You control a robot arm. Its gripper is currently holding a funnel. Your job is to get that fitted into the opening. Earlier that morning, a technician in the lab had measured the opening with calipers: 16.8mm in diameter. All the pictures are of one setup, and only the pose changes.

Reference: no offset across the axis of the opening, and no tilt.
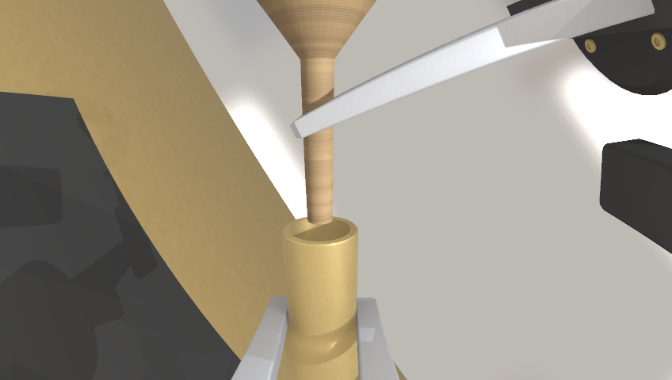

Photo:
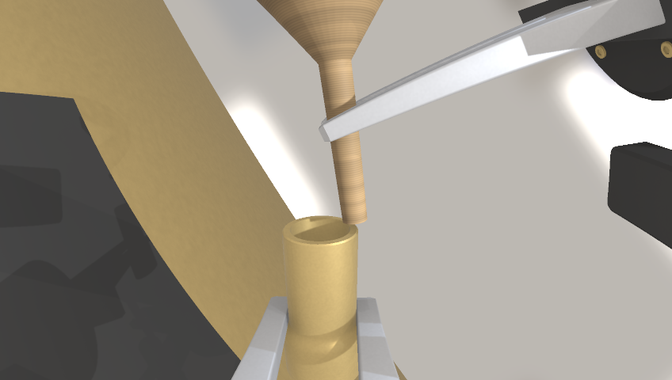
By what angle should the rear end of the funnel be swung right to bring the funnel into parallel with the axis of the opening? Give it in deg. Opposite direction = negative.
+7
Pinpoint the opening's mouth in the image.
(320, 228)
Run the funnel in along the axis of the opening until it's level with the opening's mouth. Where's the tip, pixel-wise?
(354, 228)

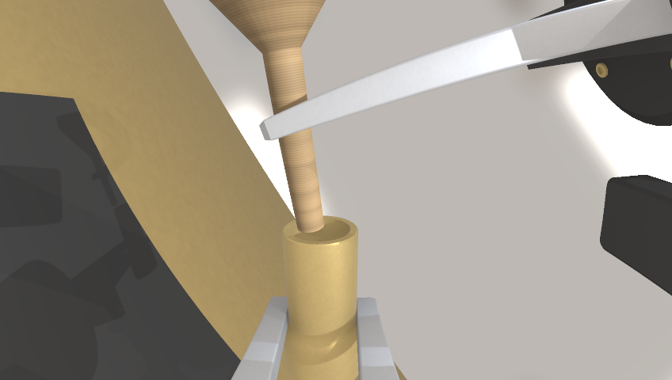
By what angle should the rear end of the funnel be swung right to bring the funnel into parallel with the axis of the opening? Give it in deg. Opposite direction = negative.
+7
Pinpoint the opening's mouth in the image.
(320, 228)
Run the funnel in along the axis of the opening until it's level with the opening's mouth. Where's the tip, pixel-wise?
(311, 241)
